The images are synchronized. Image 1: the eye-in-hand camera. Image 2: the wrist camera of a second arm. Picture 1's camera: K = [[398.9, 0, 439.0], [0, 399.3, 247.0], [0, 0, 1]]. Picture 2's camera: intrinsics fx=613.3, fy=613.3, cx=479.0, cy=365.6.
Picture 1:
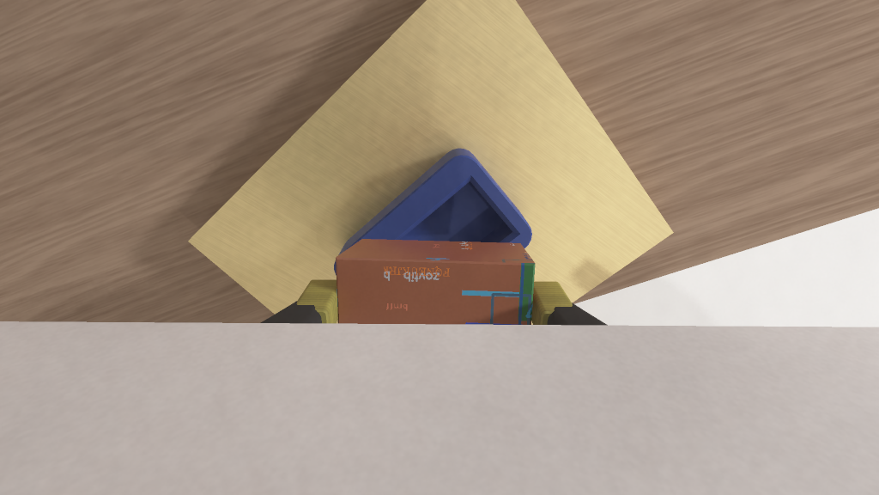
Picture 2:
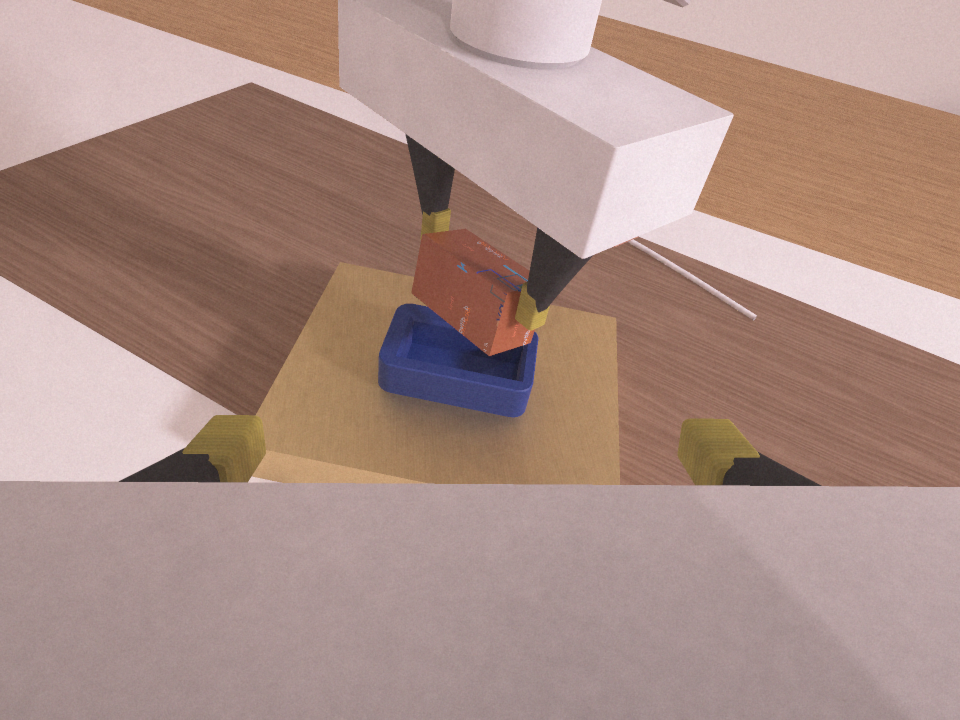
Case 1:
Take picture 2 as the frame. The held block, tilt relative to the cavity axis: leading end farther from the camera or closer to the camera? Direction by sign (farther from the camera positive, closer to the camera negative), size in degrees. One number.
-11

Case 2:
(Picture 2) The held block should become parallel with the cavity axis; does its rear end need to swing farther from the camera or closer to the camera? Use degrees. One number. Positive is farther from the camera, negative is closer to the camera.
-11

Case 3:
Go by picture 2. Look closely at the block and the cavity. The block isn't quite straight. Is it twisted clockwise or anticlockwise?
clockwise

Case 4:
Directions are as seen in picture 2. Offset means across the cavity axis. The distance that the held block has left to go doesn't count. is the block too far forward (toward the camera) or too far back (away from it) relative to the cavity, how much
too far forward, 1.3 mm

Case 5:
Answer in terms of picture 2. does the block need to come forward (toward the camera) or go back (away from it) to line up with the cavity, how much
back, 1.3 mm
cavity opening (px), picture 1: [437, 253]
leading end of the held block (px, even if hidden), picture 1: [439, 276]
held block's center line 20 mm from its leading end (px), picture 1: [436, 293]
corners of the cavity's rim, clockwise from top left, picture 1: [363, 272], [470, 182], [513, 233], [408, 315]
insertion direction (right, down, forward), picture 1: [-0.01, -0.37, 0.93]
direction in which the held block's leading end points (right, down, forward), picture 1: [0.06, -0.20, 0.98]
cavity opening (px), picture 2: [464, 347]
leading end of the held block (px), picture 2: [469, 318]
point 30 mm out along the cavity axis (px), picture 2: [472, 300]
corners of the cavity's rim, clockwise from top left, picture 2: [413, 317], [524, 340], [519, 378], [400, 354]
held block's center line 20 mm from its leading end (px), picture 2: [478, 281]
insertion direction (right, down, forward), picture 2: [-0.14, 0.70, 0.70]
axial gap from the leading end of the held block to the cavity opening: 19.9 mm
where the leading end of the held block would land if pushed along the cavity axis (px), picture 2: [464, 348]
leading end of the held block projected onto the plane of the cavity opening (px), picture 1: [439, 255]

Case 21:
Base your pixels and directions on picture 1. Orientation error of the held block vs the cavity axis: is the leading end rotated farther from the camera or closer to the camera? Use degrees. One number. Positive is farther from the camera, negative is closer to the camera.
11

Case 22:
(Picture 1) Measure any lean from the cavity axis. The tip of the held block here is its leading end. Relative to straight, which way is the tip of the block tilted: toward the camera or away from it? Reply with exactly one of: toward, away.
away

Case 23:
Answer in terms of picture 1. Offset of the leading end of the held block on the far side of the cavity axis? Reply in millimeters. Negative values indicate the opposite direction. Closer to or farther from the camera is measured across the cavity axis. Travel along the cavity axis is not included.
1.0

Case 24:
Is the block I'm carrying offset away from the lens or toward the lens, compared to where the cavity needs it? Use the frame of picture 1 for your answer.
It's offset away from the lens.
